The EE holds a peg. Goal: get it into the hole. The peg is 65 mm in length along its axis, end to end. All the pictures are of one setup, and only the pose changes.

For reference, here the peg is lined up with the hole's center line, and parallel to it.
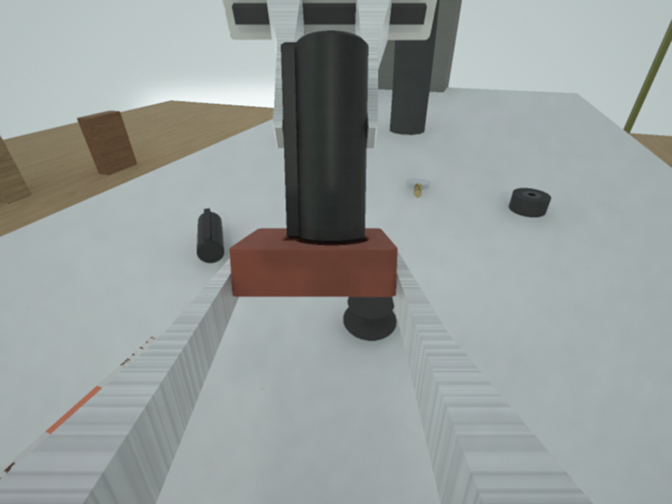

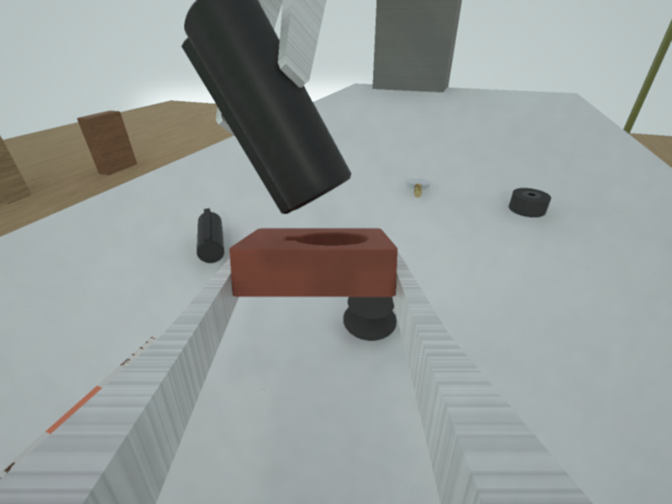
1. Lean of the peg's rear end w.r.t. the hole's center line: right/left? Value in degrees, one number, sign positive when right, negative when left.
-29
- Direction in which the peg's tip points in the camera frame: [0.49, 0.85, 0.19]

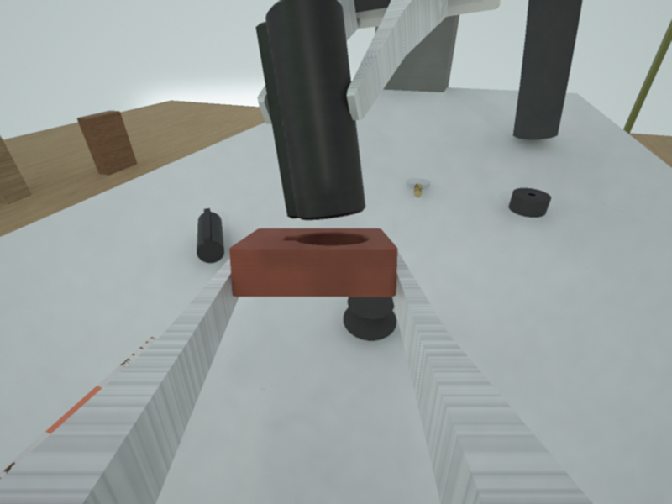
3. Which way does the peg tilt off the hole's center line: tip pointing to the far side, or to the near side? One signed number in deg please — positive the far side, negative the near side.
0
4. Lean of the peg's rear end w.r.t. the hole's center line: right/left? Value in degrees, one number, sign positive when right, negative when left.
-8
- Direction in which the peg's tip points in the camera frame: [0.13, 0.97, 0.22]

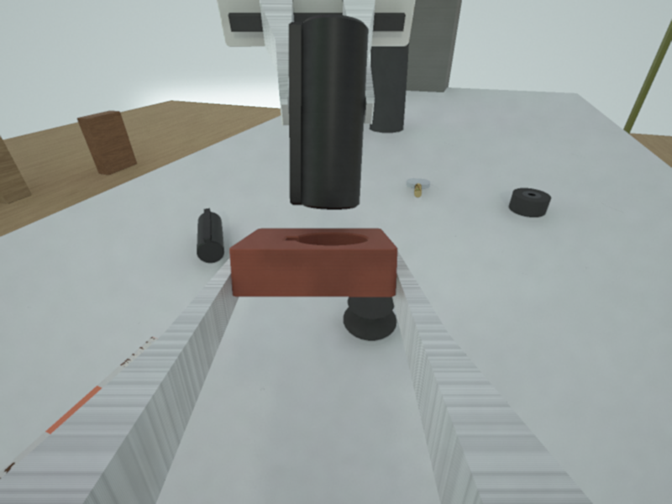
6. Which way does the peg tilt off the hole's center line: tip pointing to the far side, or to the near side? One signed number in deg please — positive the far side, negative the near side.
4
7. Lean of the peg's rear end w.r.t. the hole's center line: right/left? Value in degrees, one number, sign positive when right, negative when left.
2
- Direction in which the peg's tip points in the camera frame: [-0.03, 0.96, 0.29]

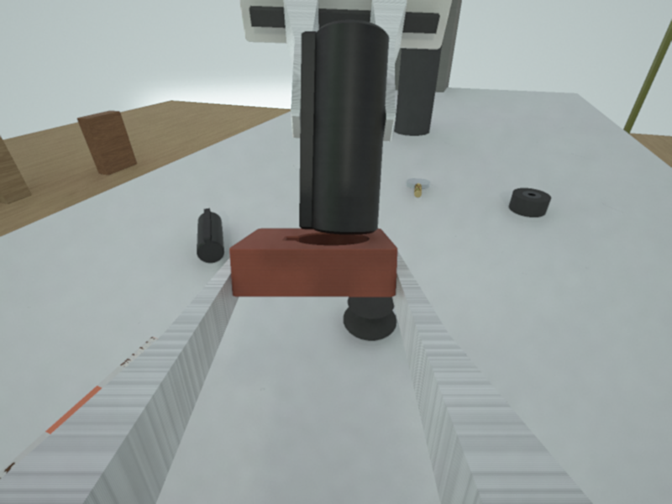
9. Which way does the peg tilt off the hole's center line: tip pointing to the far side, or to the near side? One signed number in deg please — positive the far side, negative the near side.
-1
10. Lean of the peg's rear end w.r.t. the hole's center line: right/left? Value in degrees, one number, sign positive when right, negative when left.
2
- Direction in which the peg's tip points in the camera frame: [-0.03, 0.98, 0.21]

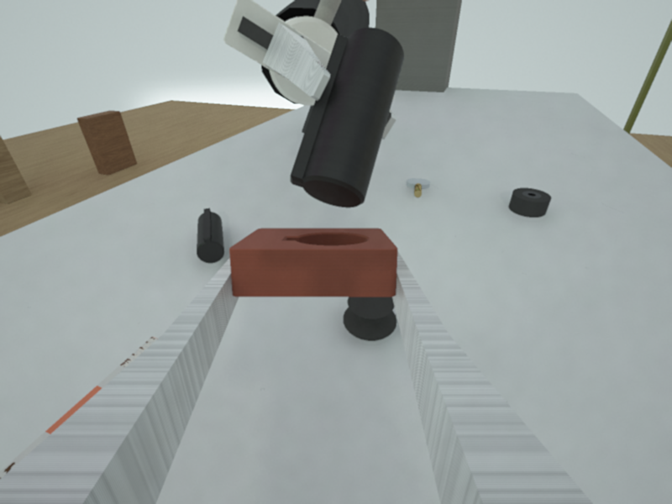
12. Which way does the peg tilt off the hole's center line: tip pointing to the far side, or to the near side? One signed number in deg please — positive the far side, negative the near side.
-25
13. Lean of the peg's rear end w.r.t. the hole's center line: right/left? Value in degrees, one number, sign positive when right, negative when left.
16
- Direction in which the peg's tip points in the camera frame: [-0.27, 0.94, -0.21]

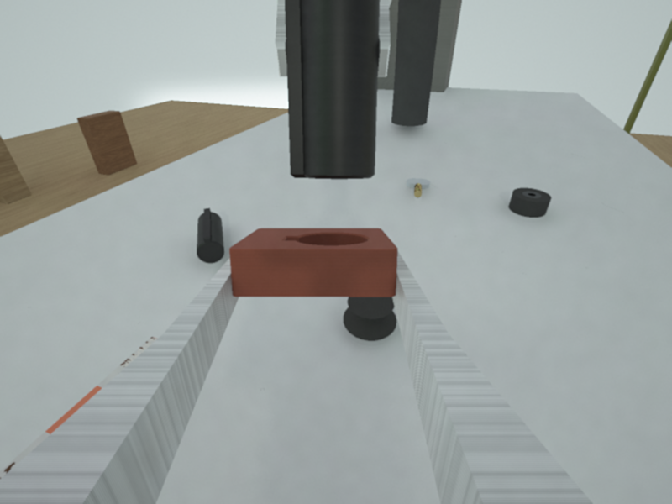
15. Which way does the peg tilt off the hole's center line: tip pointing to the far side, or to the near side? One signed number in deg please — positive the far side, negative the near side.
2
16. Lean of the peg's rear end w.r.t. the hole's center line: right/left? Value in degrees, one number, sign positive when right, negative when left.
0
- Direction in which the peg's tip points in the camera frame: [0.00, 0.97, 0.25]

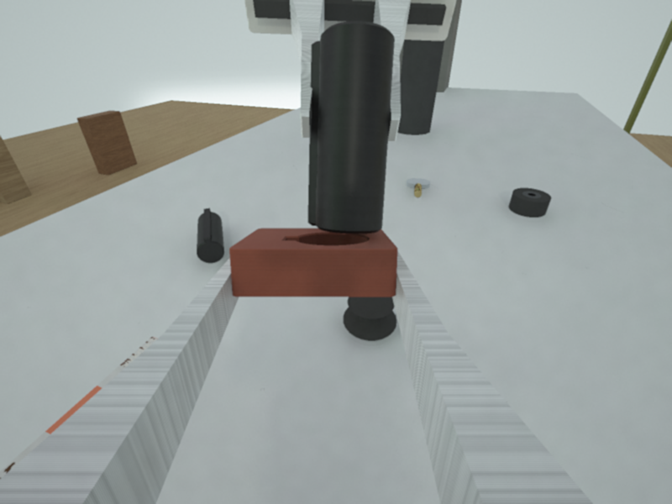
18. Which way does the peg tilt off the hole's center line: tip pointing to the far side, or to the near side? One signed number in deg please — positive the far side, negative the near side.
-1
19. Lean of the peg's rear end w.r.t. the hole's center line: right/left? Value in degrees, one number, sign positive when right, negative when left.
2
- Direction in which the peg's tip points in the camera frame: [-0.04, 0.98, 0.21]
